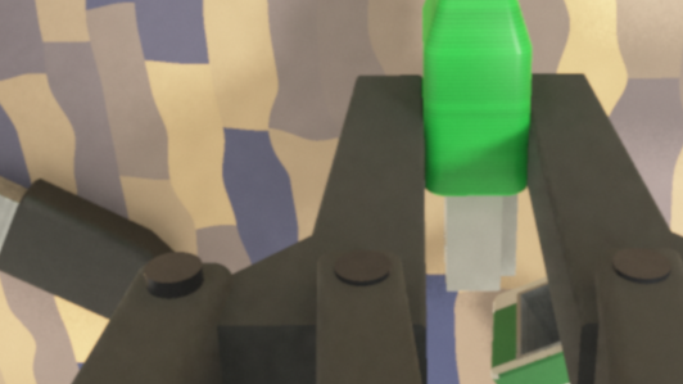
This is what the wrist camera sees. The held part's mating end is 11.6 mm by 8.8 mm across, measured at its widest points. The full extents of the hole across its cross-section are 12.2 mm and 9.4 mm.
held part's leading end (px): (471, 266)
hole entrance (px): (545, 314)
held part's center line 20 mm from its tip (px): (472, 125)
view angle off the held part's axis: 57.6 deg
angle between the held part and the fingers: 90.0 deg
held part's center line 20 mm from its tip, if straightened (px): (393, 147)
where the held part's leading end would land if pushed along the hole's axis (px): (505, 318)
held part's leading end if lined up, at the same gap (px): (511, 260)
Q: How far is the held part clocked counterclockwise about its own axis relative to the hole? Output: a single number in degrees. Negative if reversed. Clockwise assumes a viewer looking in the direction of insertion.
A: 6.6
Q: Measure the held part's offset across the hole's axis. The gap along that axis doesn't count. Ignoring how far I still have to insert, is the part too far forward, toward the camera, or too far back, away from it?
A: It's too far back.
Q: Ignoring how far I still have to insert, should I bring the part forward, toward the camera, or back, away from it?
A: I should bring it forward.
